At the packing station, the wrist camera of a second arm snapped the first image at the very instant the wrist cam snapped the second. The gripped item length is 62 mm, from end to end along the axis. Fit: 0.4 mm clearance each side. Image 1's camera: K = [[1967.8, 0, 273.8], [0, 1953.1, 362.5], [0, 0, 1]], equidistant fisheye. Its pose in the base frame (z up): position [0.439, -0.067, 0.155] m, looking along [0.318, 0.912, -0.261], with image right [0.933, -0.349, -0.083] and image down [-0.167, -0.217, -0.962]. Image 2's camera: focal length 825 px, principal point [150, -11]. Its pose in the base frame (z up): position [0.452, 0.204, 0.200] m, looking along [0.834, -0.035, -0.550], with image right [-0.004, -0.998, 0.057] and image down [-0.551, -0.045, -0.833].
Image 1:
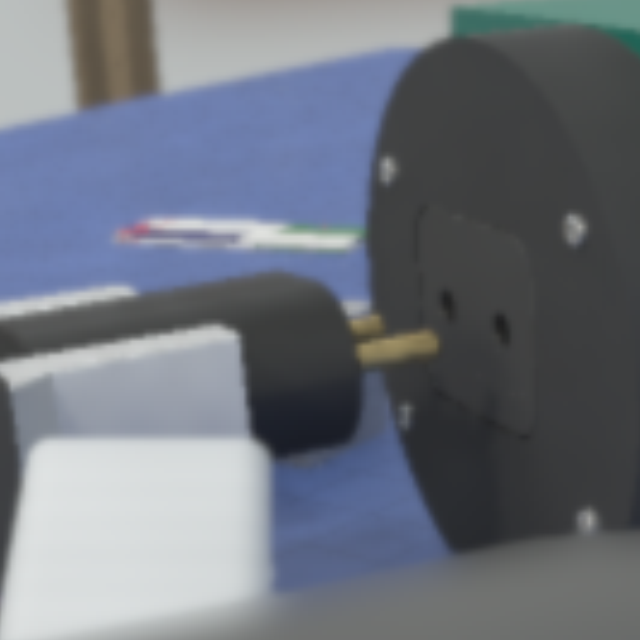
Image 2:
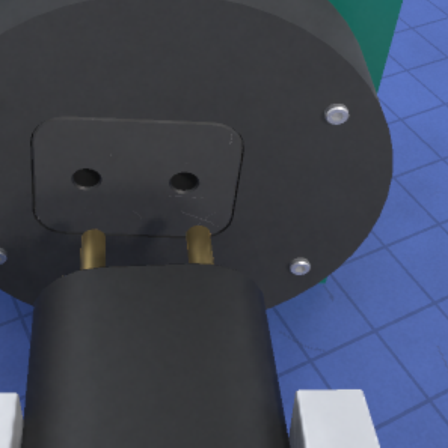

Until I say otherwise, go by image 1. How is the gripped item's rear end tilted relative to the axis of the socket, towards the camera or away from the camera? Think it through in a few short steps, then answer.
Tip at [406, 336]
20 mm back along its center line: [285, 359]
If it were straight, that would be at [283, 358]
The difference has a component of 1.5 px towards the camera
At about 2.18 px/mm, that's 1.5 / 2.18 = 0.7 mm
Its rear end leans asin(0.7 / 20) = 2° that way, so its tip points away from the camera
Answer: Towards

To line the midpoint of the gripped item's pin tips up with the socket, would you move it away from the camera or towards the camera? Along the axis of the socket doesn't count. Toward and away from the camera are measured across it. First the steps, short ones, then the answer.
Image 1: tip at [406, 336], socket at [473, 318]
Image 2: tip at [145, 233], socket at [135, 181]
Let g be the gap along the axis, d the offset away from image 1's camera, and s the offset downward in image 1
s ≈ 0.9 mm
In image 1 it looks 10.4 mm out along the axis: 0.91 g + 0.41 d = 10.4
In image 2 it looks 2.0 mm across the axis (right is positive): -0.97 d + 0.24 s = 2.0
Solving: g = 12.3 mm, d = -1.8 mm
Answer: Away

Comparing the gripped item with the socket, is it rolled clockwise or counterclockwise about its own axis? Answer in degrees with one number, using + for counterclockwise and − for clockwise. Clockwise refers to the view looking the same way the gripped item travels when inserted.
4
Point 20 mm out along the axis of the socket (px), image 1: [354, 339]
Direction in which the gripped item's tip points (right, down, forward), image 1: [0.92, -0.18, 0.35]
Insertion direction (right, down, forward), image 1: [0.93, -0.17, 0.32]
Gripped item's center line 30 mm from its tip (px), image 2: [152, 390]
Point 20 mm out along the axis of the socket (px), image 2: [134, 266]
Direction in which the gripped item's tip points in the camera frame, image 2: [-0.04, -0.55, 0.83]
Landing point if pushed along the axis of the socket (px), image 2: [145, 183]
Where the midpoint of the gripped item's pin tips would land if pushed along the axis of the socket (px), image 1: [479, 323]

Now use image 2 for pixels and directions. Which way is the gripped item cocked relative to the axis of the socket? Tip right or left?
Left

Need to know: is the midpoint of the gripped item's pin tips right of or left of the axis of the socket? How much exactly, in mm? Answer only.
Right, 2.0 mm

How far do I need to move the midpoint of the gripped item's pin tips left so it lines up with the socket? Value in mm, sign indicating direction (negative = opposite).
2.0
